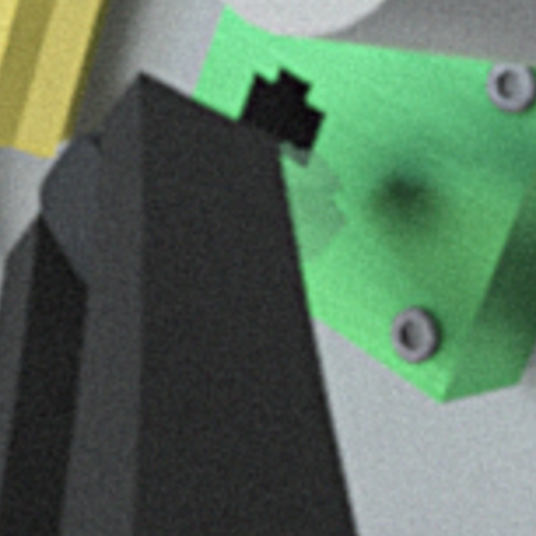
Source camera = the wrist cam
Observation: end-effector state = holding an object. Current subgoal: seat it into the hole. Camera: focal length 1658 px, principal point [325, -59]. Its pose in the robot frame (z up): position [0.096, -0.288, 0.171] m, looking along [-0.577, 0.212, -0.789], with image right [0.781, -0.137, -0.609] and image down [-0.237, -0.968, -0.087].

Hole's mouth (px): [280, 119]
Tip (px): [303, 202]
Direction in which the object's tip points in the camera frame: [0.62, 0.10, 0.78]
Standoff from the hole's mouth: 9 mm
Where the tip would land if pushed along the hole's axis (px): [352, 199]
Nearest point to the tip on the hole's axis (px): [230, 118]
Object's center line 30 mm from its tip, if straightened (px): [110, 214]

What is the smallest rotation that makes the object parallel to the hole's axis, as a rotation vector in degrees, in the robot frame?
[1, 1, 0]

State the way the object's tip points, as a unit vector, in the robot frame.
[0.01, -0.01, -1.00]

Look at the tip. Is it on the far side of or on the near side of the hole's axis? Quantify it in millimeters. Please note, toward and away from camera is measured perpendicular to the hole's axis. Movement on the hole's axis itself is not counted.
Near side, 10 mm

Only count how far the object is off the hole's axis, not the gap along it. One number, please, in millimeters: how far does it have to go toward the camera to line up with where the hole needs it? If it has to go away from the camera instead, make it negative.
-10 mm

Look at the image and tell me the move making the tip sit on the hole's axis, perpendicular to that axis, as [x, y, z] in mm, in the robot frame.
[-9.0, 10.9, 0.0]

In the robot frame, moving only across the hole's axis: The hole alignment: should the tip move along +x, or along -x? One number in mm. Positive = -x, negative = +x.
9

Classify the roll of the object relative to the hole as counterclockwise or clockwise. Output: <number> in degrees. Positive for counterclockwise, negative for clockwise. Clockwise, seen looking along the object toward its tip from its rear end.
-20

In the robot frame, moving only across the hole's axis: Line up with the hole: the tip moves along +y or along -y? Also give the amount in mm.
+y, 11 mm
